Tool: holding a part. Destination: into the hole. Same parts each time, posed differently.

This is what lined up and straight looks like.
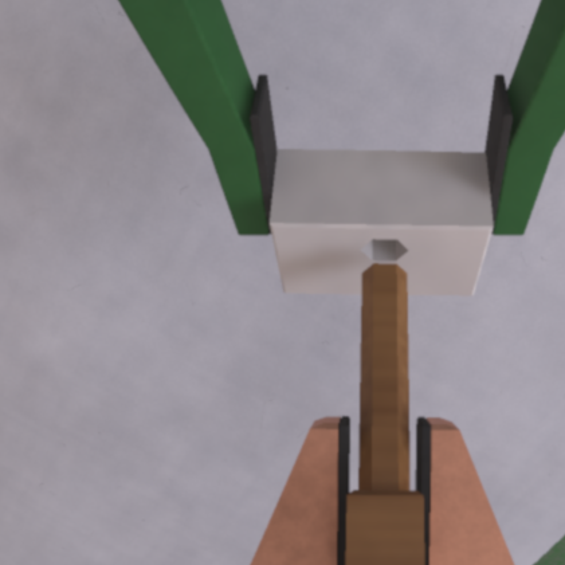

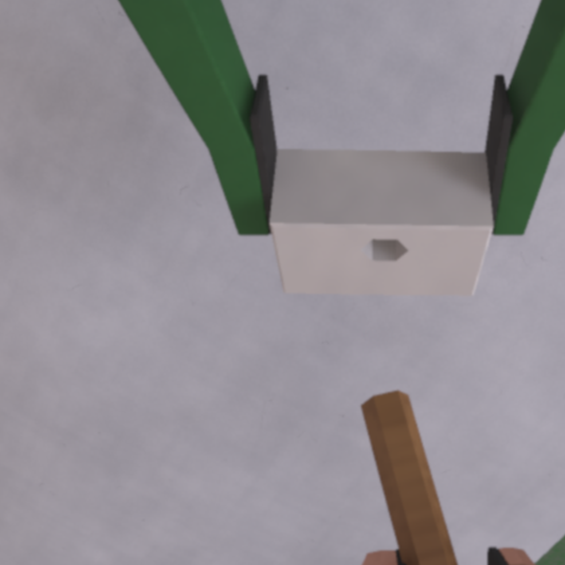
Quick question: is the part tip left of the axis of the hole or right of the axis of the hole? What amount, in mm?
0.0 mm

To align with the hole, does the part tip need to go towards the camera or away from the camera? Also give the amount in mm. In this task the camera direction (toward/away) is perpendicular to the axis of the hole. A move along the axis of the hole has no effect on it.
towards, 0.1 mm

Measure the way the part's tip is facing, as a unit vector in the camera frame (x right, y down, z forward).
[-0.25, -0.81, 0.54]

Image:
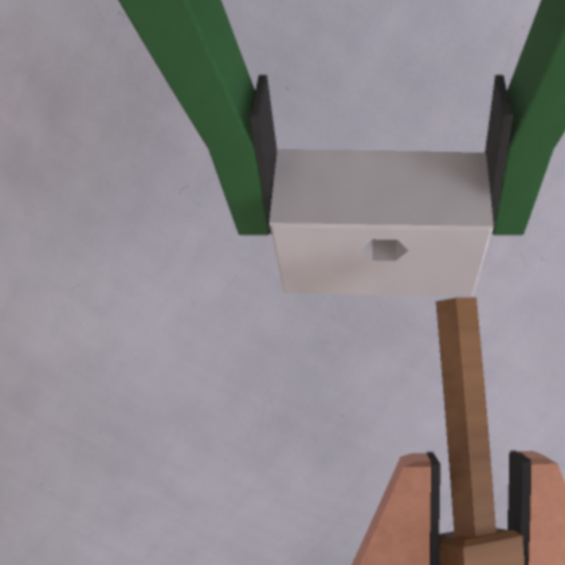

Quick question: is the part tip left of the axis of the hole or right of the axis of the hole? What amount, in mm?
right, 12.5 mm

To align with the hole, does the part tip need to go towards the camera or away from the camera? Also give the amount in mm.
away, 1.3 mm

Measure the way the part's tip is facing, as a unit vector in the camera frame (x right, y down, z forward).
[-0.07, -0.96, 0.28]

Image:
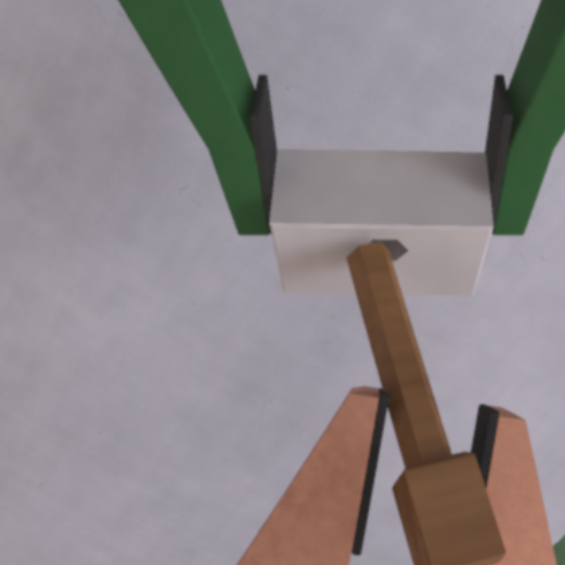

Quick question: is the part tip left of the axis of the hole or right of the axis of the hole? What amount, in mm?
left, 3.1 mm

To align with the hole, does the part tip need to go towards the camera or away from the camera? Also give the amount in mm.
away, 0.6 mm

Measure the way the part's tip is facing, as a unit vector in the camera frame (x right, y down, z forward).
[-0.25, -0.81, 0.53]

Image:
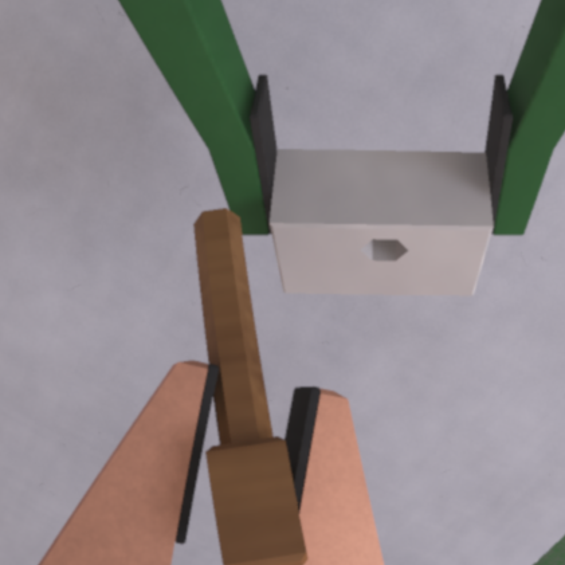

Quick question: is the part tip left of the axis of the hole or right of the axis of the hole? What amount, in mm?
left, 30.3 mm

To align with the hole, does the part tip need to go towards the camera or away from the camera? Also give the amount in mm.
away, 7.5 mm

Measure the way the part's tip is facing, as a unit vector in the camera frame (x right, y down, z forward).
[-0.22, -0.83, 0.52]
